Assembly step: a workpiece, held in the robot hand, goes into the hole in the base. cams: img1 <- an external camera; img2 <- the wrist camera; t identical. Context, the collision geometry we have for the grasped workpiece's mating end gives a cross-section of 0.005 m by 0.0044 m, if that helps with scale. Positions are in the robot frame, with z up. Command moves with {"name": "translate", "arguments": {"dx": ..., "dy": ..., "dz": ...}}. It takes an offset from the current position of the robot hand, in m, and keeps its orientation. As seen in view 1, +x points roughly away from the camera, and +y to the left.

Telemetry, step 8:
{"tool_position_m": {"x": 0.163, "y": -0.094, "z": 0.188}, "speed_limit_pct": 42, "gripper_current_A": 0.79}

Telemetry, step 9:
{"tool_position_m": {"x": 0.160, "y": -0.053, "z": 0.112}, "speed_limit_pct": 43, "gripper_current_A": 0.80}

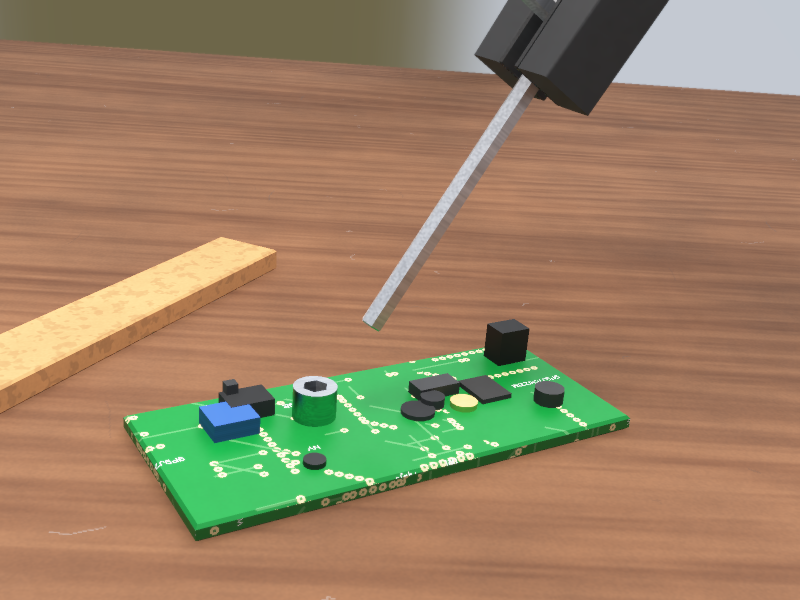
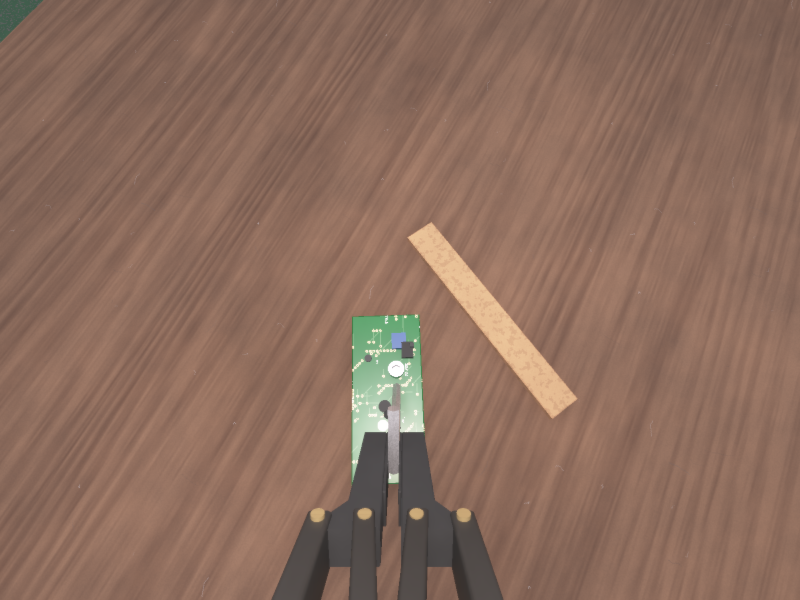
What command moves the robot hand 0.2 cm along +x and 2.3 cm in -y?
{"name": "translate", "arguments": {"dx": 0.002, "dy": -0.023, "dz": 0.000}}
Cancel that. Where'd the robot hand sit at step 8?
{"x": 0.163, "y": -0.094, "z": 0.188}
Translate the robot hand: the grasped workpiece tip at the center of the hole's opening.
{"name": "translate", "arguments": {"dx": -0.007, "dy": 0.010, "dz": -0.012}}
